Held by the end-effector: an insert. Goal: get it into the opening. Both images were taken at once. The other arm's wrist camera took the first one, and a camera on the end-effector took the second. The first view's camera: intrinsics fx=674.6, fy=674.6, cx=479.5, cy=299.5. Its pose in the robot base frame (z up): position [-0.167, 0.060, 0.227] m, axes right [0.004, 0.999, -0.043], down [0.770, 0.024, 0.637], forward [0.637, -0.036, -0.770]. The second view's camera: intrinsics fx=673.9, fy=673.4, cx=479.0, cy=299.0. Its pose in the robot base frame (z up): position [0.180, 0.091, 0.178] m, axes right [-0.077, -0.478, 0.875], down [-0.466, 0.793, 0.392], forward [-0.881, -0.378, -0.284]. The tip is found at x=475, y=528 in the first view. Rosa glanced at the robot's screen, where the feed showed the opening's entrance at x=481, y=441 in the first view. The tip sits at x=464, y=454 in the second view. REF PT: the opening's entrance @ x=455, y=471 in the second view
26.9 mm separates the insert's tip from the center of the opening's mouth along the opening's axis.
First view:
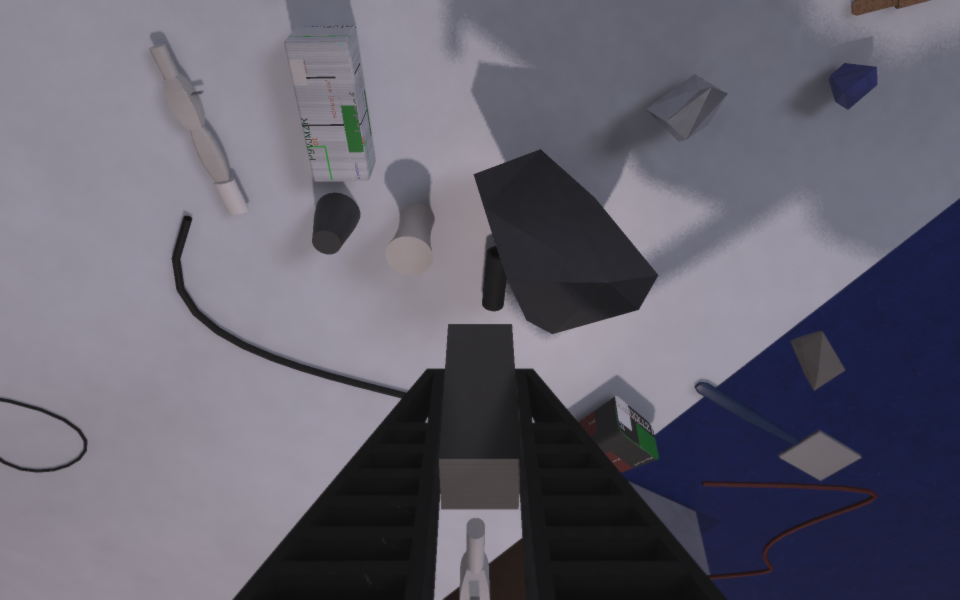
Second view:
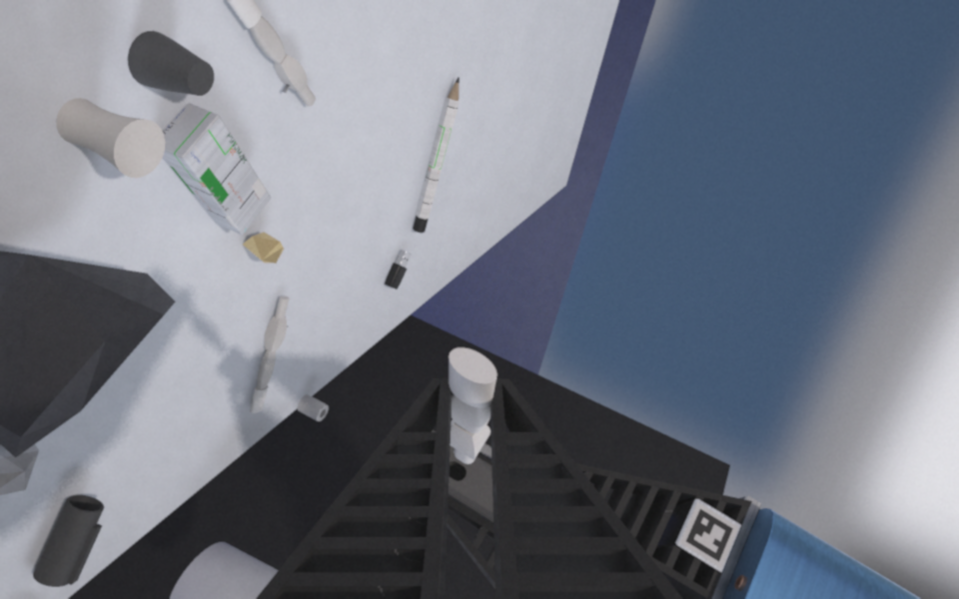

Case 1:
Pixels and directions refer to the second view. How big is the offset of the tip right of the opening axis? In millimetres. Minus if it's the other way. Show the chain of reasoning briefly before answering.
Tip at x=464, y=454, opening at x=455, y=471
Gap along the axis ≈ 26.9 mm
Pushed straight in, it lands at x=465, y=471
Its miss has a component of 9.9 px right
Scale that way ≈ 2.99 px/mm
Offset = 9.9 / 2.99 = 3.3 mm
Answer: +3.3

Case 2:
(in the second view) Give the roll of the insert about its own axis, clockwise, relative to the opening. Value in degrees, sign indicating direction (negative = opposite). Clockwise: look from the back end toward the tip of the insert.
+1

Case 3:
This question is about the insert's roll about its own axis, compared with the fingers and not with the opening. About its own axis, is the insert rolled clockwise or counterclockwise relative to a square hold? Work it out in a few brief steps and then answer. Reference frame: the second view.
Across its tip, its midline runs from x=455, y=448 to x=474, y=460
Square in the fingers, that would run from x=453, y=454 to x=475, y=454
So it's rolled about 32° clockwise
Answer: clockwise

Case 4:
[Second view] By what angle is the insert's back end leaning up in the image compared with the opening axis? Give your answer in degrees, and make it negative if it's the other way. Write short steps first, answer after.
Tip at x=464, y=454
50 mm back along its center line: x=469, y=407
If it were straight, that would be at x=463, y=407
The difference has a component of 0.9 px up in the image
At about 4.21 px/mm, that's 0.9 / 4.21 = 0.2 mm
Its back end leans asin(0.2 / 50) = 0° that way
Answer: 0

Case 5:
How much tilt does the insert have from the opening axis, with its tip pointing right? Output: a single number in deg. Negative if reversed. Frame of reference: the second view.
-2

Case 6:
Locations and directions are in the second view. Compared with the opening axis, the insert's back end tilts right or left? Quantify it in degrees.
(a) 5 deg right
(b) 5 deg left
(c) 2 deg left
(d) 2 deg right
d
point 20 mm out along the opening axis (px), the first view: x=481, y=499
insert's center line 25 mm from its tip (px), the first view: x=474, y=590
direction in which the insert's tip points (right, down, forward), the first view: [0.02, -0.84, -0.54]
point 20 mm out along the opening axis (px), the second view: x=454, y=458
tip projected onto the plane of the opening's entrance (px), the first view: x=475, y=451
